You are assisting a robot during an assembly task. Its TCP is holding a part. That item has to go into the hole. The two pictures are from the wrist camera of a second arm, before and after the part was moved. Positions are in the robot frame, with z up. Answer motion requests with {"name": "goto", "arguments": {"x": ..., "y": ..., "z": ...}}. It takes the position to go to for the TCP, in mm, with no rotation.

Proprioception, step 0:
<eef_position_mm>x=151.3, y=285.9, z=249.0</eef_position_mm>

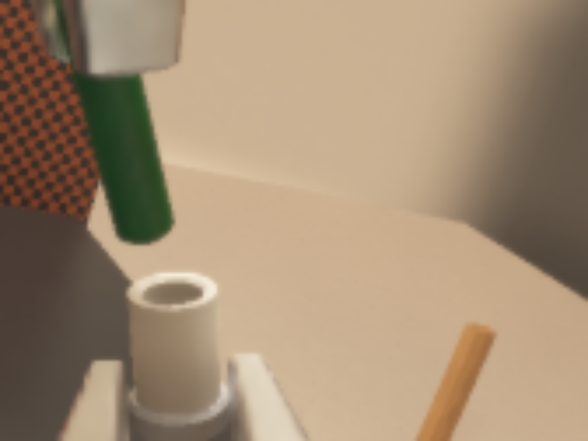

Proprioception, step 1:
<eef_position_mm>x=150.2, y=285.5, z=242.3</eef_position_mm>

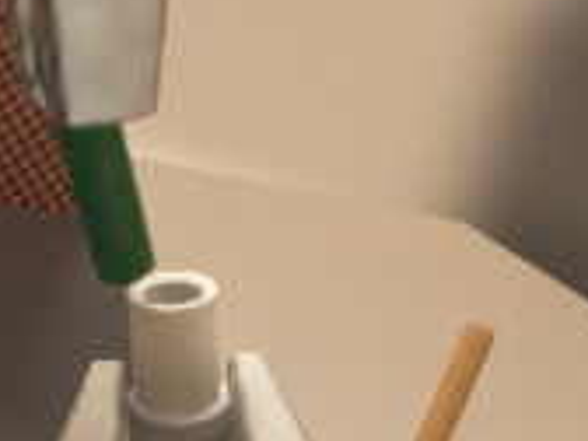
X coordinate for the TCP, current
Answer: 150.2 mm

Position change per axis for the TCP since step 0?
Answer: x=-1.1, y=-0.4, z=-6.7

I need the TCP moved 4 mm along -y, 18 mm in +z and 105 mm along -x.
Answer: {"name": "goto", "arguments": {"x": 45.2, "y": 281.5, "z": 260.3}}
